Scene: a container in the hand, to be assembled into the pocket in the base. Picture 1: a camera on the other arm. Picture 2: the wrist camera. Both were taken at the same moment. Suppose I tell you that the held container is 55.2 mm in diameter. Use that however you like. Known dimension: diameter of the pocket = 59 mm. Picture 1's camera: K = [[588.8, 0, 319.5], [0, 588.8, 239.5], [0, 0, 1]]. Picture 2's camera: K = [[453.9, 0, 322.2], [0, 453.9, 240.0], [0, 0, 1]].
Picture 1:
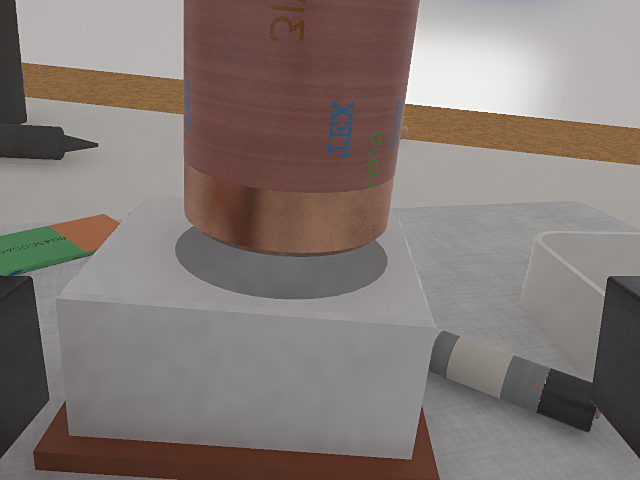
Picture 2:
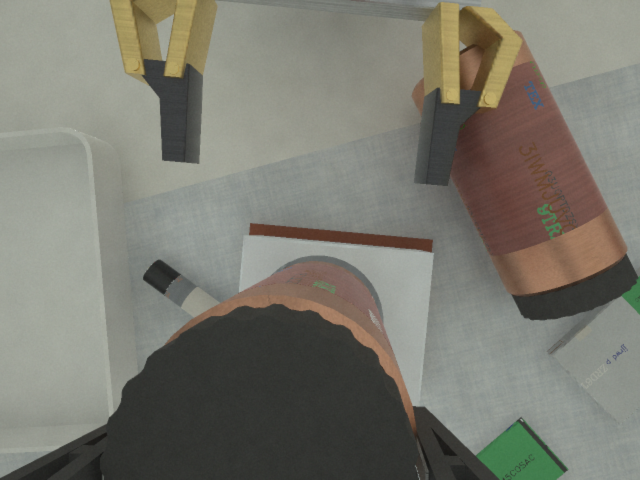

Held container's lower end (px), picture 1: (286, 217)
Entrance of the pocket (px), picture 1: (282, 248)
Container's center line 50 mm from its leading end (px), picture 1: (300, 25)
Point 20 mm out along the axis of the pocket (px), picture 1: (287, 180)
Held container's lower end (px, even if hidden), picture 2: (315, 324)
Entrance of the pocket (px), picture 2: (317, 320)
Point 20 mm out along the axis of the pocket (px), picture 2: (314, 329)
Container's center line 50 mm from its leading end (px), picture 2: (303, 355)
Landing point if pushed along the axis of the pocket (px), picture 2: (316, 320)
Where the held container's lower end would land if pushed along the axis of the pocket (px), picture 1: (284, 248)

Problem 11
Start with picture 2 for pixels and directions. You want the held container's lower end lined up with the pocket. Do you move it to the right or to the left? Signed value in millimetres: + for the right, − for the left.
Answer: +0.5
